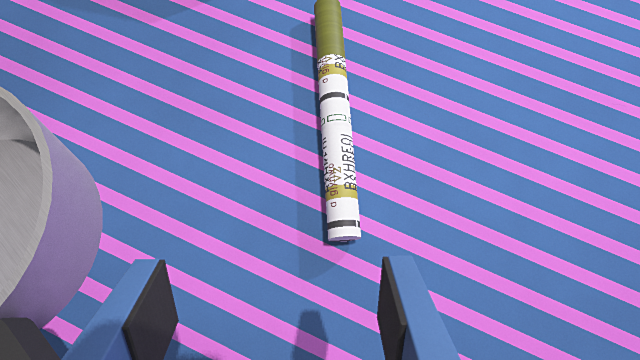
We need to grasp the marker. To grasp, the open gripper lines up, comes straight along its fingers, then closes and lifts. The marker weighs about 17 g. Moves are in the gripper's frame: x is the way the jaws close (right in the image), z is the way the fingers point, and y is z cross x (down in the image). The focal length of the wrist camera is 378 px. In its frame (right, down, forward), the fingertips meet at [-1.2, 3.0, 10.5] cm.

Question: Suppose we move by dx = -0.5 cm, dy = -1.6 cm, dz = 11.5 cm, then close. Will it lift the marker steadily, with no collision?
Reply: No

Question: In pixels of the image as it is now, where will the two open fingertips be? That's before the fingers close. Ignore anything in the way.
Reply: [228, 112] and [336, 111]

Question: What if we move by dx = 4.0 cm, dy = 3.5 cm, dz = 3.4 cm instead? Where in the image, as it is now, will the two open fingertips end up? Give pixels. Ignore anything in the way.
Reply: [317, 296] and [459, 294]

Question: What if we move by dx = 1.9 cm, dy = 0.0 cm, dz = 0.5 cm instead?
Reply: [245, 276] and [441, 274]

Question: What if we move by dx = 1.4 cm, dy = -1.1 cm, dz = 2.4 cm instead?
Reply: [236, 210] and [414, 209]

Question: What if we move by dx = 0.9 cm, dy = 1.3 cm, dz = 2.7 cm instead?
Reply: [228, 263] and [388, 261]
